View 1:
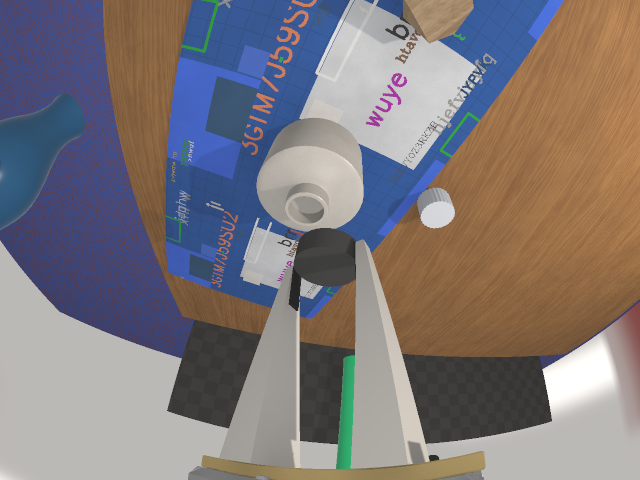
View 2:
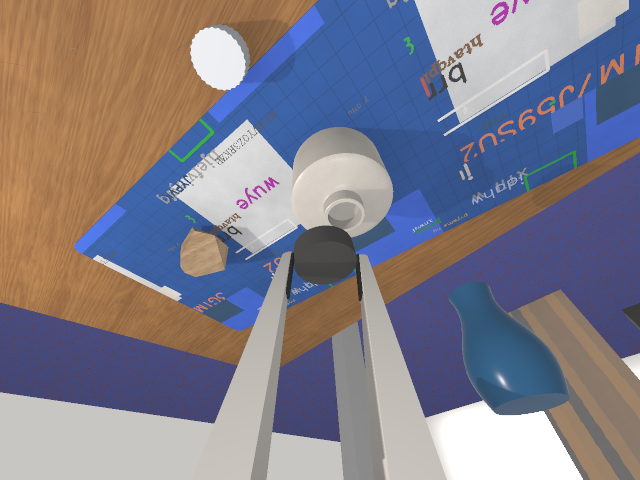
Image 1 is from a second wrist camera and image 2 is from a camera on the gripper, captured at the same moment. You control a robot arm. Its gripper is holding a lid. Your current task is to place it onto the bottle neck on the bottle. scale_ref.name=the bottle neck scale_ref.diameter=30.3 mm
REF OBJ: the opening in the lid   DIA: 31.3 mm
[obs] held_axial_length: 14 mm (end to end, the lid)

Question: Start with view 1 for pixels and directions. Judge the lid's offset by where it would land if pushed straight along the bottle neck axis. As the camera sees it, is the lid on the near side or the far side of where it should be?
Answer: the near side
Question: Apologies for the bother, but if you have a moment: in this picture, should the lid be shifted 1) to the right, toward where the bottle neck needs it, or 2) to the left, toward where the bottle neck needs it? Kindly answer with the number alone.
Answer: 2
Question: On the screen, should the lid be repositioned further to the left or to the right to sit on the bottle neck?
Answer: It should be repositioned further to the left.
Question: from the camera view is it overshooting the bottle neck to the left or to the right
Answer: to the right
